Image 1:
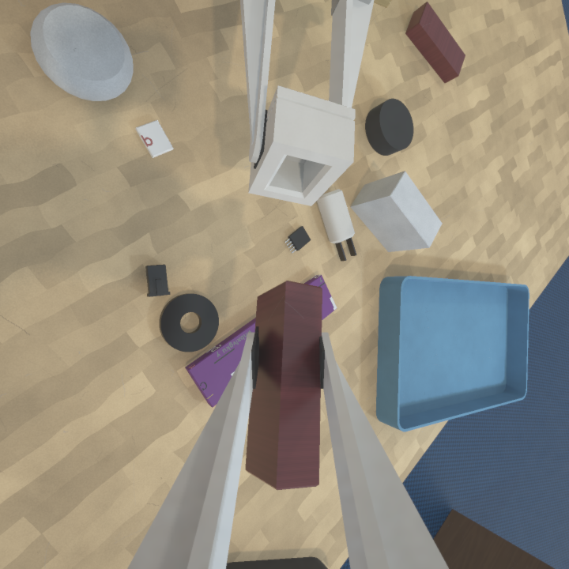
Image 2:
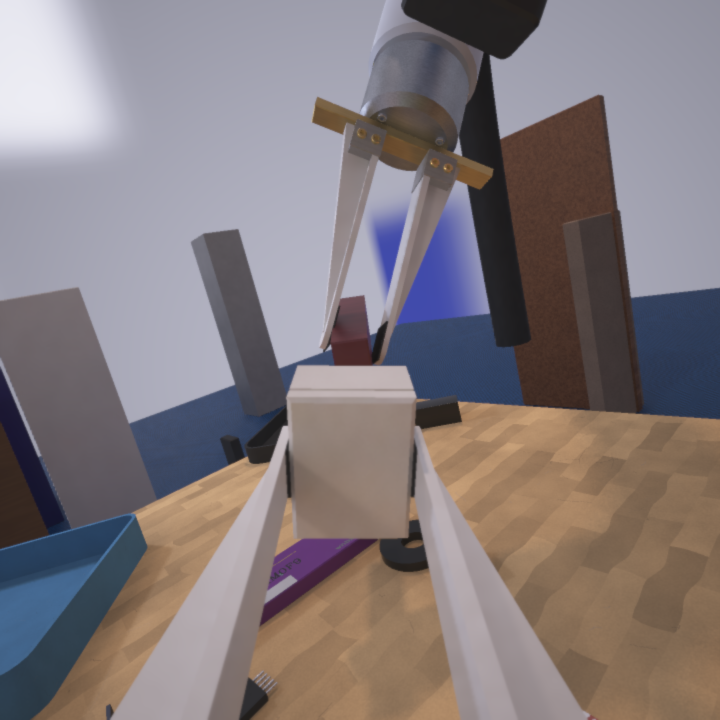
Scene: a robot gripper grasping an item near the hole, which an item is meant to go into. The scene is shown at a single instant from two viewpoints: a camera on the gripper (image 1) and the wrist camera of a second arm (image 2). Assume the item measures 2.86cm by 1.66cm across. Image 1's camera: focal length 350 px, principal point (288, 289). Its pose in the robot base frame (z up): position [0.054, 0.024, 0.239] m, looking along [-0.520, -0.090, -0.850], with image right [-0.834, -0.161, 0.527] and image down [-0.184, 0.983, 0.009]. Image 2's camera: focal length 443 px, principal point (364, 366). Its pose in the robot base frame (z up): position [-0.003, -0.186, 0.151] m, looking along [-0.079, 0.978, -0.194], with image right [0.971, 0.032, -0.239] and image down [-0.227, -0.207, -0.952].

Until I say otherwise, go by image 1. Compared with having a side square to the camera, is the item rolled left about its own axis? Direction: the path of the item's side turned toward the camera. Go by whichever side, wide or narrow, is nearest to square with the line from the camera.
No
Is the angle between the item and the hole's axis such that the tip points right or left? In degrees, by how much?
1° left
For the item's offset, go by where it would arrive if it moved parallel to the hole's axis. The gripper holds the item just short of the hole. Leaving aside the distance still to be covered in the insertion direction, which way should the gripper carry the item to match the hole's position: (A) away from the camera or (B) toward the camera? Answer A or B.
A
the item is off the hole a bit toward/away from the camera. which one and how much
toward, 2 mm
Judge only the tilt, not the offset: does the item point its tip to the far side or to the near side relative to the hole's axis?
Far side
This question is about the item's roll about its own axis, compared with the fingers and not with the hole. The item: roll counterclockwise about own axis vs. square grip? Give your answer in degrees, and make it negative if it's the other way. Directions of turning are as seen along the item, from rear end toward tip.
-27
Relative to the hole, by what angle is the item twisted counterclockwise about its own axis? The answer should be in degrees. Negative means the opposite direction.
-9
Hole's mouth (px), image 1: (295, 179)
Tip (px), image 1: (288, 291)
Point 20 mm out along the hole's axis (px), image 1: (292, 219)
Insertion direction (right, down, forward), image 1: [0.06, -0.98, 0.20]
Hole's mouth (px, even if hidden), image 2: (351, 430)
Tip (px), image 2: (353, 370)
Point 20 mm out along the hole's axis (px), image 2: (351, 406)
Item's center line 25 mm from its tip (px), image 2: (353, 349)
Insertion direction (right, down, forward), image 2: [0.02, 0.34, -0.94]
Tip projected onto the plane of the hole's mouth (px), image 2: (353, 424)
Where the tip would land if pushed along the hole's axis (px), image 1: (295, 176)
